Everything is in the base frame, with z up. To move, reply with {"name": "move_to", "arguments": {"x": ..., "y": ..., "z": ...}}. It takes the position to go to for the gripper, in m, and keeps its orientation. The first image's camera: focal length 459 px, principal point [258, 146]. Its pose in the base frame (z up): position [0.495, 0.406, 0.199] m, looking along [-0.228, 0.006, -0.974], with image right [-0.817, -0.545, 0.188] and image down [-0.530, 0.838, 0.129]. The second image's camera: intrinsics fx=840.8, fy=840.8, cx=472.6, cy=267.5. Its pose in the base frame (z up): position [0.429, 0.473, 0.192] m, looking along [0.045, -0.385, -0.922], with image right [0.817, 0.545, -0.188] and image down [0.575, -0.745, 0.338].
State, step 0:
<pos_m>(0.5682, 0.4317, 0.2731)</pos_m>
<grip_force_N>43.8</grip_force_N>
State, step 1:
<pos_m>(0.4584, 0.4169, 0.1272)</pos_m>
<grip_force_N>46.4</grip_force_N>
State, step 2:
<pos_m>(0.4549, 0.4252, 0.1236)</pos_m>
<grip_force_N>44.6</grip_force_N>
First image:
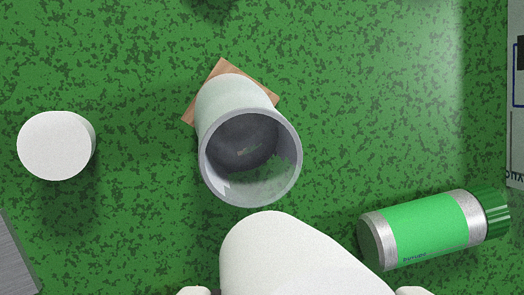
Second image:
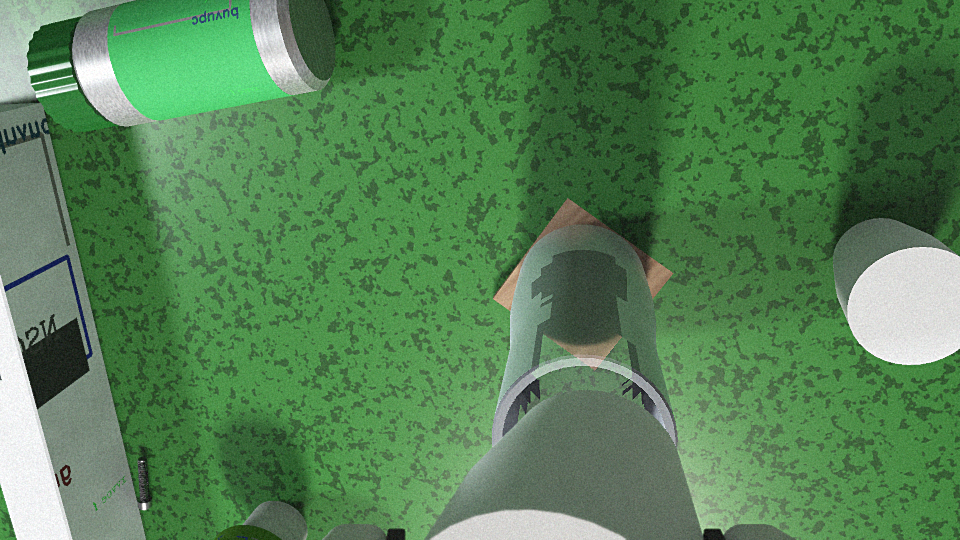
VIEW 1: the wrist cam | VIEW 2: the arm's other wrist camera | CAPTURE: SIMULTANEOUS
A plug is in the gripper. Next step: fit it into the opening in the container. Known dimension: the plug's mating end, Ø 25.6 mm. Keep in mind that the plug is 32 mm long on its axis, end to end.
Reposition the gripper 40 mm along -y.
{"name": "move_to", "arguments": {"x": 0.4549, "y": 0.3852, "z": 0.1236}}
